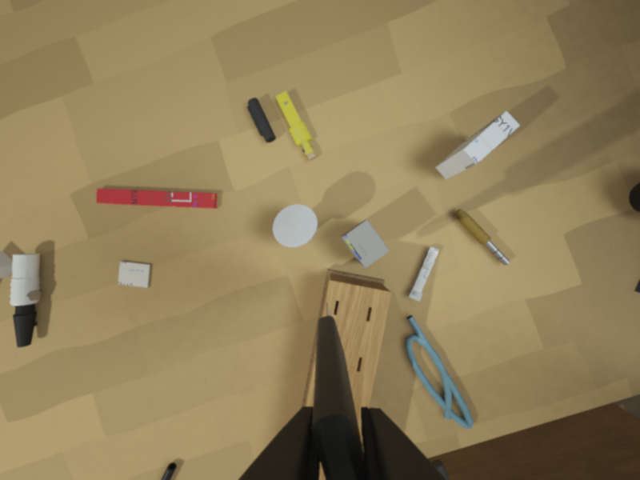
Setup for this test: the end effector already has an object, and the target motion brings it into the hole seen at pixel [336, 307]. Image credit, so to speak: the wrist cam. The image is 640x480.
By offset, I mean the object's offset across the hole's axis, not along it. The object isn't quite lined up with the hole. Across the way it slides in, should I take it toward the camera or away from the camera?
away
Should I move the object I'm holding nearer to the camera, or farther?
I should move it farther.
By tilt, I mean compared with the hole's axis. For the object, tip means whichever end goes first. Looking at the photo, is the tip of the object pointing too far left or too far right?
It's pointing too far left.
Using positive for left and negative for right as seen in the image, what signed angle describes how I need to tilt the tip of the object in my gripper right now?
-2°
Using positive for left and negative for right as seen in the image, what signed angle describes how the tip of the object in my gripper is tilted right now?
2°
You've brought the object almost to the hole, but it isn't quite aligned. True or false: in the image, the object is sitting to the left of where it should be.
True
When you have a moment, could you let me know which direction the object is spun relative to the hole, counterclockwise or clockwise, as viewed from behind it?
Counterclockwise
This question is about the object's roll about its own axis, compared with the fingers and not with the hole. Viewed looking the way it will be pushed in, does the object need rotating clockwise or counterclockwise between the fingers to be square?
clockwise
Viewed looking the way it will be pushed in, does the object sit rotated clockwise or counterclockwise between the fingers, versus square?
counterclockwise
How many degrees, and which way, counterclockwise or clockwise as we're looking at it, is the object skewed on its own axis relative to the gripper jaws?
14 degrees counterclockwise
